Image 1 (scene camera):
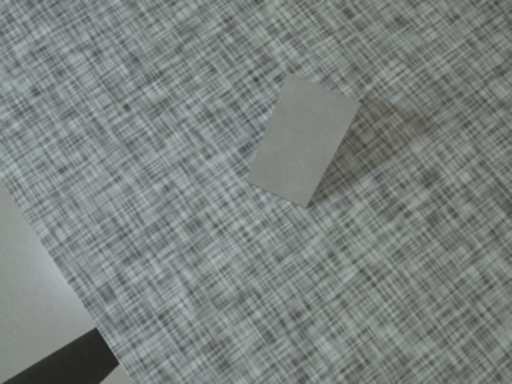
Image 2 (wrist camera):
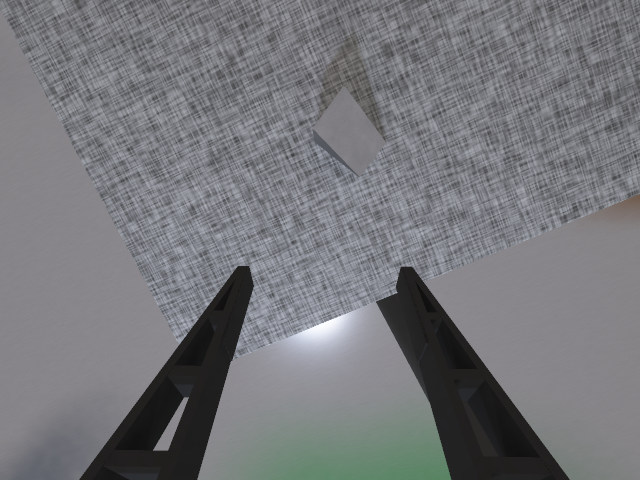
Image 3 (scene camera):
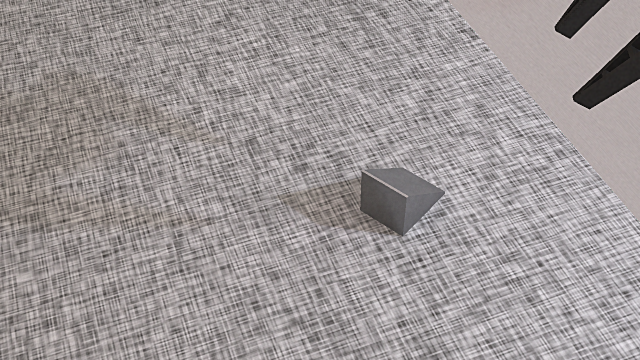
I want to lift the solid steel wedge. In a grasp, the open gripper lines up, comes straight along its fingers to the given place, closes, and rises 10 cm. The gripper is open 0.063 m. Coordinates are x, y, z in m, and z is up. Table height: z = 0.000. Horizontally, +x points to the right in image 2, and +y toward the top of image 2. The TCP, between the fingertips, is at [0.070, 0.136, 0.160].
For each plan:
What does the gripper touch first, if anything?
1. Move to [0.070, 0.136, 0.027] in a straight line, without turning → Nothing
